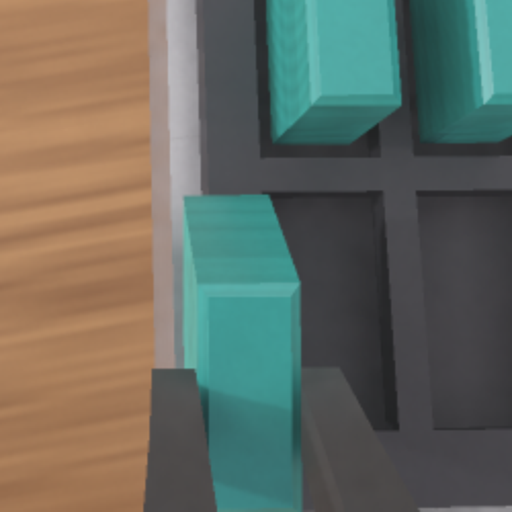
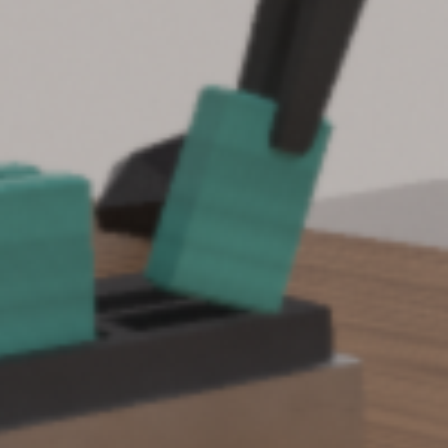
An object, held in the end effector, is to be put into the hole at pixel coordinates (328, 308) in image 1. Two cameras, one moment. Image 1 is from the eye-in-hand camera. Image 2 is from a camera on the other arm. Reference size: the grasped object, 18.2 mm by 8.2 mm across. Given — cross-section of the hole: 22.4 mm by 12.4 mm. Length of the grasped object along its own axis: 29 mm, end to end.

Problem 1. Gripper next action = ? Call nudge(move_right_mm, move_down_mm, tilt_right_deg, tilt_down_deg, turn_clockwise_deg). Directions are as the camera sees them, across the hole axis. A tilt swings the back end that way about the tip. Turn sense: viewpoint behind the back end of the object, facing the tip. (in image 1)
nudge(10.6, 1.7, 2, -20, 0)
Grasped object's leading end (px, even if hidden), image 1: (225, 288)
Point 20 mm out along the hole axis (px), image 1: (364, 300)
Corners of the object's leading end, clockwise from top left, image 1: (191, 201), (259, 201), (260, 374), (192, 375)
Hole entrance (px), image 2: (186, 313)
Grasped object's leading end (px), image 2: (210, 299)
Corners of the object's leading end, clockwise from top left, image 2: (149, 283), (246, 306), (269, 314), (171, 292)
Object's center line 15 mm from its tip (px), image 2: (240, 197)
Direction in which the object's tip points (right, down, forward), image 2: [-0.26, 0.95, -0.16]
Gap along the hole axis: 0.004 m
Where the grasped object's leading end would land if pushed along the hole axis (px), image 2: (210, 326)
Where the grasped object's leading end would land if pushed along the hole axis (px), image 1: (221, 290)
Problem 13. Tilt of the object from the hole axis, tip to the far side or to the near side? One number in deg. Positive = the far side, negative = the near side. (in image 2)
-7.5
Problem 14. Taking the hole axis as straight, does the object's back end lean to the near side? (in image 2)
No
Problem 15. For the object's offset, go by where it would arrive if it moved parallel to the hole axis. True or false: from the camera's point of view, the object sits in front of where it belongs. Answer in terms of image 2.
True
